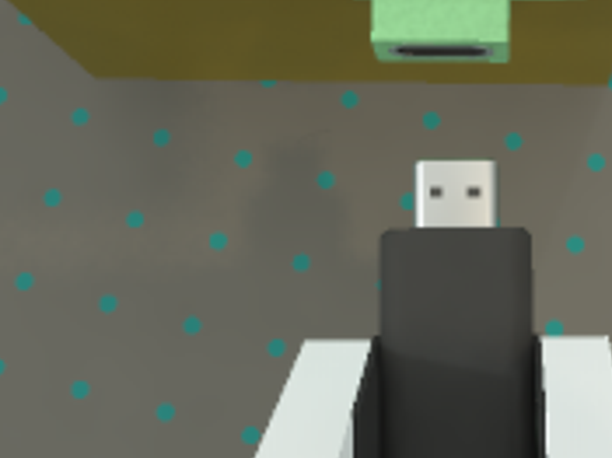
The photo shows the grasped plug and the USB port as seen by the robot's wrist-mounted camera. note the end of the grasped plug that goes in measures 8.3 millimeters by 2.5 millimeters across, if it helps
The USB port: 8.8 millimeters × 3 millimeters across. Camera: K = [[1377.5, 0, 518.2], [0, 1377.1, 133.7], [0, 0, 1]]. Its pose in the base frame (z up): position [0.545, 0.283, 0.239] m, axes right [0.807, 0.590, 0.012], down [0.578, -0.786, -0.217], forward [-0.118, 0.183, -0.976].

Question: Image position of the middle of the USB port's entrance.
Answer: (441, 51)

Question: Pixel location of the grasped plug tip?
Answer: (455, 160)

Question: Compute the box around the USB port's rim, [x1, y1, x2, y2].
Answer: [397, 46, 486, 55]

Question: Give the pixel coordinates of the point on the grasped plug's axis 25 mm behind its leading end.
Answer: (457, 418)

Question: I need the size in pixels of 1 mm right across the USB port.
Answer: 10.2

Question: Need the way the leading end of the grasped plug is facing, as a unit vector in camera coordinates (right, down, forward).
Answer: [-0.02, -0.98, 0.17]

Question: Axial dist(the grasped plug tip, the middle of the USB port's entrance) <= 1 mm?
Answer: No

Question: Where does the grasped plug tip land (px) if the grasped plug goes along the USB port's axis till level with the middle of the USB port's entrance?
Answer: (457, 61)

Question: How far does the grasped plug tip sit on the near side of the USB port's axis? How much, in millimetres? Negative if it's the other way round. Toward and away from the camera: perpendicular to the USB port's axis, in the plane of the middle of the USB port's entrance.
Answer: -3.6

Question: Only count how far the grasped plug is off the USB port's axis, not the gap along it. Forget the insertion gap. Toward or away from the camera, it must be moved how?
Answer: Toward the camera

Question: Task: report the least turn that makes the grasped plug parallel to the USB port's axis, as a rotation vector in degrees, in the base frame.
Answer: [-2, -1, -2]

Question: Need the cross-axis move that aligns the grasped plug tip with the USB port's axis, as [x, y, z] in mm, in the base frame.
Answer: [-1.1, -0.8, 3.7]

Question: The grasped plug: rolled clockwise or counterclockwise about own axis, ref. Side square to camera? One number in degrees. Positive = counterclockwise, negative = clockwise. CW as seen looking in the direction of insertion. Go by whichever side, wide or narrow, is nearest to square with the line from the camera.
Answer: 2

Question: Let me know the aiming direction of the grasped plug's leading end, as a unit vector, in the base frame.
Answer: [-0.60, 0.80, 0.04]
